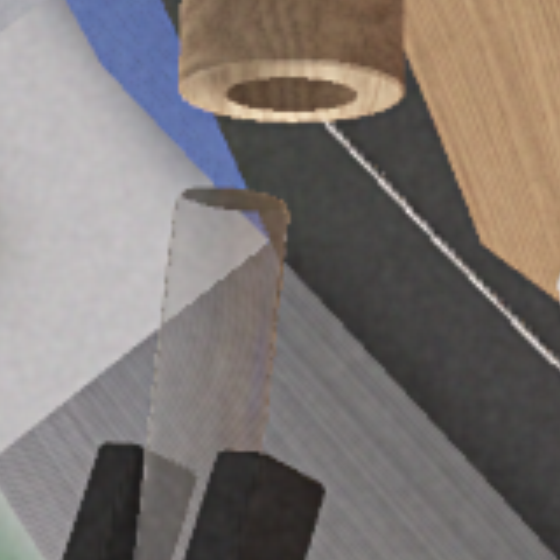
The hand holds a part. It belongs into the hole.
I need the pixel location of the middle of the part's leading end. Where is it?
(232, 199)

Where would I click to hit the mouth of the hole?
(291, 95)

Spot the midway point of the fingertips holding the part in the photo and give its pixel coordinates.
(207, 462)

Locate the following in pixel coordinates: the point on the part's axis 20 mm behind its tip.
(210, 399)

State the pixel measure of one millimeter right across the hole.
9.7

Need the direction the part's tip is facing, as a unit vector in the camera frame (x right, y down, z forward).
[0.10, -0.99, 0.10]

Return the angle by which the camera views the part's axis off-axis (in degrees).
77.4

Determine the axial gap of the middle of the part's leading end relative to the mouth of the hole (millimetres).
11

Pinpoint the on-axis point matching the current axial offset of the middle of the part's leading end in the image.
(290, 204)

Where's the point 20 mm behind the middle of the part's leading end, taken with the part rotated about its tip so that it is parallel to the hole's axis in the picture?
(229, 400)

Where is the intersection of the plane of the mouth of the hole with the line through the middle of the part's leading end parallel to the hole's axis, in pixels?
(234, 89)

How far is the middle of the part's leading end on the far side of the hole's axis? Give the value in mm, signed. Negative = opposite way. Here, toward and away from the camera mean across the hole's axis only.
-2

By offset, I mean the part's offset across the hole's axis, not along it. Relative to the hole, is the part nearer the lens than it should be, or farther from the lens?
Nearer

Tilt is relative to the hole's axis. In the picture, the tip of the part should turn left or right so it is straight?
left

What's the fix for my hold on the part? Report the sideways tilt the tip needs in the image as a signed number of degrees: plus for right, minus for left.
-5.4°
